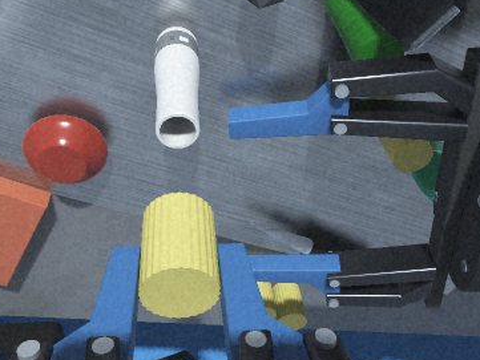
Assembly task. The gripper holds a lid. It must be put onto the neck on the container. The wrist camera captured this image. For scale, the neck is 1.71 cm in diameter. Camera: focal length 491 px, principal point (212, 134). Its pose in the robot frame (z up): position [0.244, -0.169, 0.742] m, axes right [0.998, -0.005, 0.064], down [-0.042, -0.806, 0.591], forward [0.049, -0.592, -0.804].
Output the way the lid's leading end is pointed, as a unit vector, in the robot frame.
[0.00, 0.00, -1.00]
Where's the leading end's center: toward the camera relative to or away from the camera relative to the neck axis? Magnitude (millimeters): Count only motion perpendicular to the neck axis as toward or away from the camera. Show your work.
Leading end at (178, 218), neck at (177, 131)
Gap along the axis ≈ 45.6 mm
Pushed straight on, it lands at (177, 132)
Its miss has a component of 0.9 px away from the camera
Scale that way ≈ 2.09 px/mm
Offset = 0.9 / 2.09 = 0.4 mm
Answer: away, 0.4 mm
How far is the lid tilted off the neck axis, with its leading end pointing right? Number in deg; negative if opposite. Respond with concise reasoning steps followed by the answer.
Leading end at (178, 218)
20 mm back along its center line: (179, 270)
If it were straight, that would be at (179, 270)
The difference has a component of 0.0 px right
At about 3.59 px/mm, that's 0.0 / 3.59 = 0.0 mm
Its tail end leans asin(0.0 / 20) = 0° that way
Answer: 0
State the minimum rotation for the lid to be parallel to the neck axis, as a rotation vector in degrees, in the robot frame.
[0, 0, 0]
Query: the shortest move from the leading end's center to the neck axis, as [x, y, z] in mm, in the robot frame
[0.1, 0.4, 0.0]
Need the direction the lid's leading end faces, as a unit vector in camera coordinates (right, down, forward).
[-0.06, -0.59, 0.80]
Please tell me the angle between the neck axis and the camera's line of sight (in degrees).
36°
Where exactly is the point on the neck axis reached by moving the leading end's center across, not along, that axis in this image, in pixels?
(178, 217)
